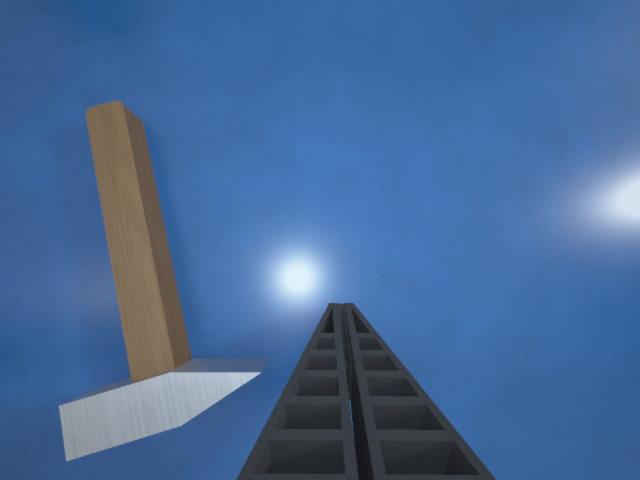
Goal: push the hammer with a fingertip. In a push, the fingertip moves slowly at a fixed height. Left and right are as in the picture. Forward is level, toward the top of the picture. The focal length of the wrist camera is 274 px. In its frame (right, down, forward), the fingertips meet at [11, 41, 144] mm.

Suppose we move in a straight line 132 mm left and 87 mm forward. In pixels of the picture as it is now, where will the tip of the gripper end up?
[108, 160]

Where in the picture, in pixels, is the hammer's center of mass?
[156, 380]

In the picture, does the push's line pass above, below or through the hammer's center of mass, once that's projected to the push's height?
Above it

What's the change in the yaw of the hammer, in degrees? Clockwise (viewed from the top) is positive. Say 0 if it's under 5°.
-18

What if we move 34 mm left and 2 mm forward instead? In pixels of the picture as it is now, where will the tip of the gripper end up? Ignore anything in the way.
[275, 314]

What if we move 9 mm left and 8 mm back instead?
[322, 332]

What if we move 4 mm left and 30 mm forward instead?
[333, 260]

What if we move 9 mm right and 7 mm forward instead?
[358, 303]
